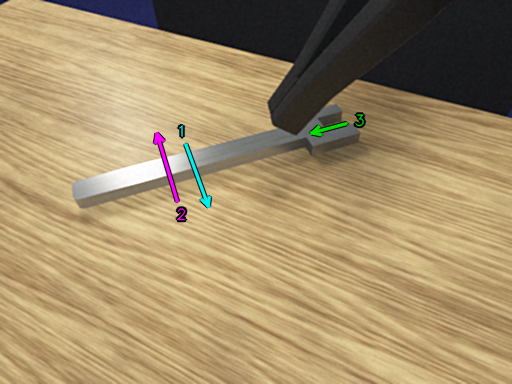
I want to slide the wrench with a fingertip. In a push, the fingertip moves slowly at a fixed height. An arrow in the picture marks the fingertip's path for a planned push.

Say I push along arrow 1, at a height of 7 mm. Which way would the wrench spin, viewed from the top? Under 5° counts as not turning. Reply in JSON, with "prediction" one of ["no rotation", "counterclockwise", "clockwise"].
{"prediction": "counterclockwise"}
